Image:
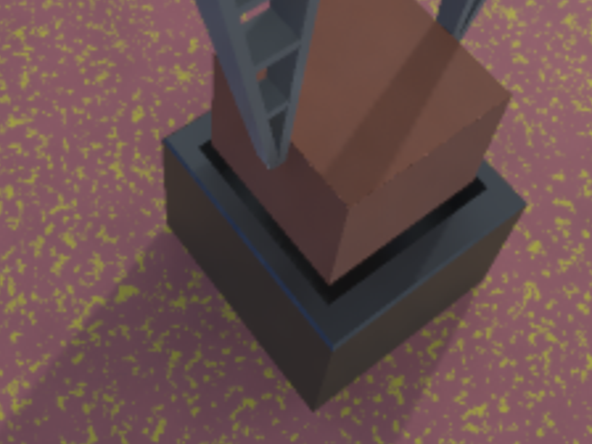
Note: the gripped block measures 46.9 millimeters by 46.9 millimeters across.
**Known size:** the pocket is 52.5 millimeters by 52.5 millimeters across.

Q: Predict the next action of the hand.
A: It's lined up and straight, so slide it straight in.
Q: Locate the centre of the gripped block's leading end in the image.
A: [342, 162]
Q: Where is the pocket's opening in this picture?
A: [342, 167]
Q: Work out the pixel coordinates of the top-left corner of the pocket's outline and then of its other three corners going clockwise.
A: [197, 147], [355, 48], [488, 188], [328, 305]
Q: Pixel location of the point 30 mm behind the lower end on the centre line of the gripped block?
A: [356, 98]
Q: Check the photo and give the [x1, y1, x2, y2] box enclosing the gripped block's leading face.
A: [211, 55, 473, 285]
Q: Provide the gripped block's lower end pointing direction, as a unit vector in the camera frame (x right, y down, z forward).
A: [-0.07, 0.54, 0.84]
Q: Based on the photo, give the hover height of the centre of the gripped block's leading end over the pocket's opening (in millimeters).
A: 3.1 mm
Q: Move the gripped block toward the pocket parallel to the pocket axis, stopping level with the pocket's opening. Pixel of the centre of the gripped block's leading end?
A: [340, 168]
